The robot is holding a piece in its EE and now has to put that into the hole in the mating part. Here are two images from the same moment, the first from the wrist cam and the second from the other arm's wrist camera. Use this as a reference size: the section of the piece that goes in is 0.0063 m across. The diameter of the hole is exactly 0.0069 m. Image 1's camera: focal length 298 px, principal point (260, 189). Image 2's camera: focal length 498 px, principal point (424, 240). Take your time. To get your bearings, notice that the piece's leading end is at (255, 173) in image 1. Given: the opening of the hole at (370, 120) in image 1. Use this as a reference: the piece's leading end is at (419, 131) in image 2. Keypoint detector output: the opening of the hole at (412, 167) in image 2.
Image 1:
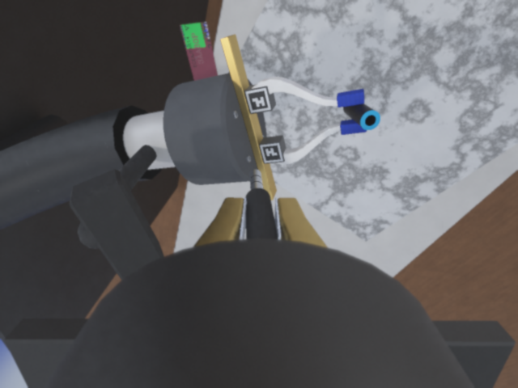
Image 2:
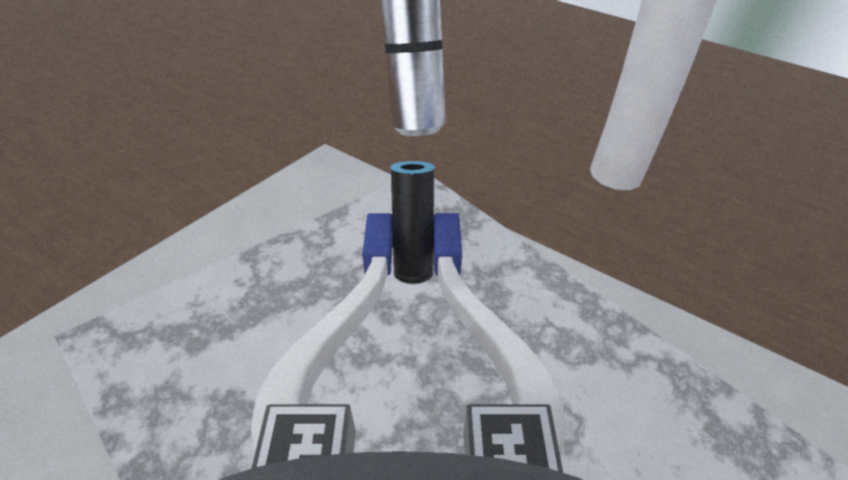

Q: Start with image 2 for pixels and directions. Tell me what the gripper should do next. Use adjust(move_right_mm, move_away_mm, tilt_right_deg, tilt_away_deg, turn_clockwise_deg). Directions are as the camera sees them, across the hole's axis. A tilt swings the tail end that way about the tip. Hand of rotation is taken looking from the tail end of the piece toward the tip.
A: adjust(-1.2, 74.3, 4, 0, 0)
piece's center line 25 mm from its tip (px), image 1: (257, 194)
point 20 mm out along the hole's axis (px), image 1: (385, 131)
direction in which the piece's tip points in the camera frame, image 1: [-0.06, -0.44, 0.90]
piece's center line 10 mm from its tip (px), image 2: (413, 41)
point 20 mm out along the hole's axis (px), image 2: (411, 91)
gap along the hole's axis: 24.6 mm
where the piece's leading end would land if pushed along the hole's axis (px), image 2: (420, 309)
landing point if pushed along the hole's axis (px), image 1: (252, 156)

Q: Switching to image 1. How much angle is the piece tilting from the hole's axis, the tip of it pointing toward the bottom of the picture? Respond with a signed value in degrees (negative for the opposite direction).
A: 3.6
